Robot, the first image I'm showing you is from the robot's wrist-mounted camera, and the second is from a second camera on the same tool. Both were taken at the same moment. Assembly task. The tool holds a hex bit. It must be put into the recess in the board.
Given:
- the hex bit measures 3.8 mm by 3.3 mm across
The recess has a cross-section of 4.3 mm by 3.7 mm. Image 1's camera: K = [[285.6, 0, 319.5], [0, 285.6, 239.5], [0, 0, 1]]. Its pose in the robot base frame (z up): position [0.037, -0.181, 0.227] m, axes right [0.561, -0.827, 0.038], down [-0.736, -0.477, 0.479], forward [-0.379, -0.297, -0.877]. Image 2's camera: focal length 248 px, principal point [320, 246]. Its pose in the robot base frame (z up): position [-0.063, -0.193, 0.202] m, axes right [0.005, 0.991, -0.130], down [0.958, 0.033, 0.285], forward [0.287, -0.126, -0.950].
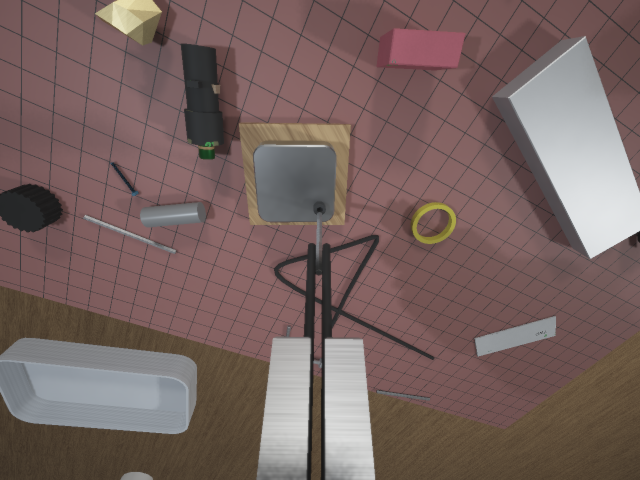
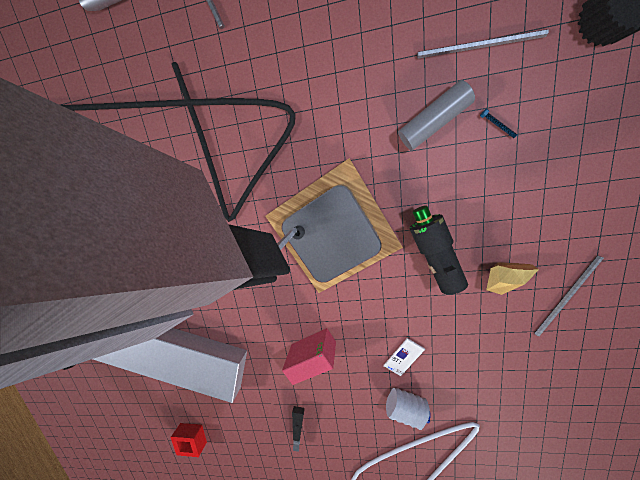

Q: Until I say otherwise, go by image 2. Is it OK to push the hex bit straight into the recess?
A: Not yet. Tilt the hex bit's back end 2° left, pivoting on its leading end. Move the hex bit 1.6 mm right and 2.4 mm toward the bottom of the picture. Then slide it straight in.
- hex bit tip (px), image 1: [319, 214]
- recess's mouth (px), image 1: [319, 210]
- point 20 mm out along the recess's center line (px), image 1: [320, 222]
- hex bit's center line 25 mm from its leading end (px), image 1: [319, 230]
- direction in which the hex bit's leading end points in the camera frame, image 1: [0.00, -0.47, 0.88]
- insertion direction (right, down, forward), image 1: [-0.04, -0.48, 0.88]
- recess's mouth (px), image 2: [297, 233]
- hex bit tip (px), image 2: [294, 230]
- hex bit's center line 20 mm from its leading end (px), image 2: [288, 237]
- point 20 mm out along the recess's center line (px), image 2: [289, 241]
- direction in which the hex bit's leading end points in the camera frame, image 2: [0.09, -0.27, 0.96]
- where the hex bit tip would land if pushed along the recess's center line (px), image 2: [294, 229]
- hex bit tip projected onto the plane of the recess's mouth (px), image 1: [319, 213]
